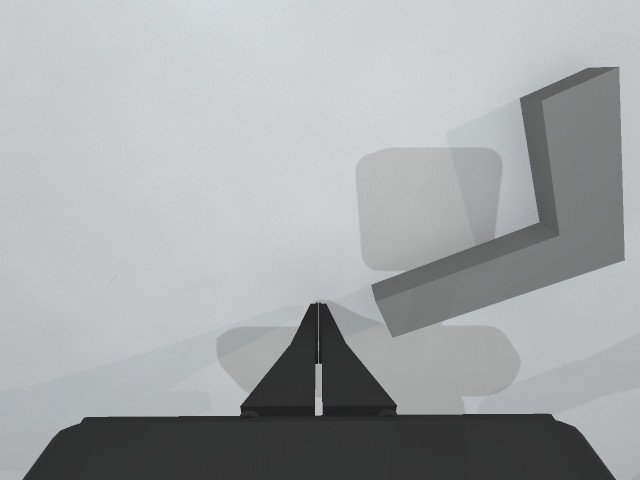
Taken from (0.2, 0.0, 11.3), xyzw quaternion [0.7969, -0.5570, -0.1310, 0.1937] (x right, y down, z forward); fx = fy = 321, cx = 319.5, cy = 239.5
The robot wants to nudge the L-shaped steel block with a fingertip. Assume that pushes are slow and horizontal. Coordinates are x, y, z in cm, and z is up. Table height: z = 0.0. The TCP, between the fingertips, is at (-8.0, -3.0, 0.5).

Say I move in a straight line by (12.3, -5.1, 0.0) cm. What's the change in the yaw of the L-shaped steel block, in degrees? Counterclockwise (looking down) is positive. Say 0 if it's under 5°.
-21

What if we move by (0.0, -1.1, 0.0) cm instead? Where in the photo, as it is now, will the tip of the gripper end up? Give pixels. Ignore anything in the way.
(343, 314)
